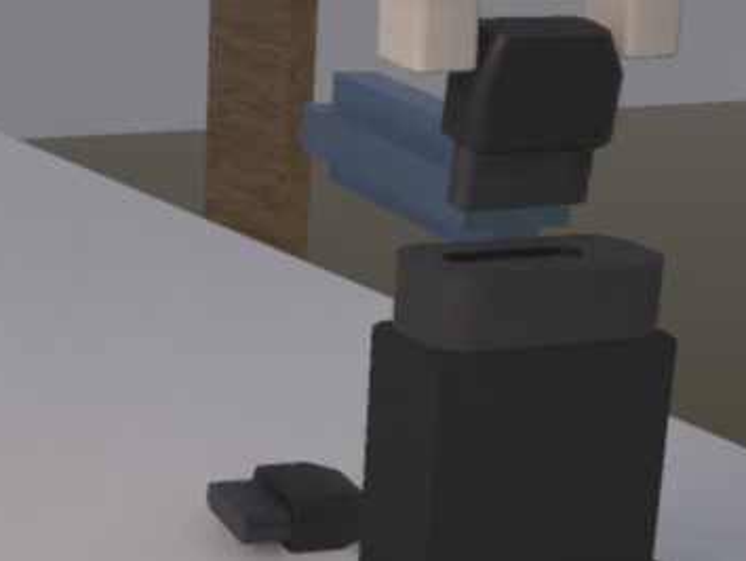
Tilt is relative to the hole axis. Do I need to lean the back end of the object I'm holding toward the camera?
No.
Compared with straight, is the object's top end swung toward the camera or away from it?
The top end is swung toward the camera.
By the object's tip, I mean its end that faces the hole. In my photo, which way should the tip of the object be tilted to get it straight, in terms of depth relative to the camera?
Toward the camera
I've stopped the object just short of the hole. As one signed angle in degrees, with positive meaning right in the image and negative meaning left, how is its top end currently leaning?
4°
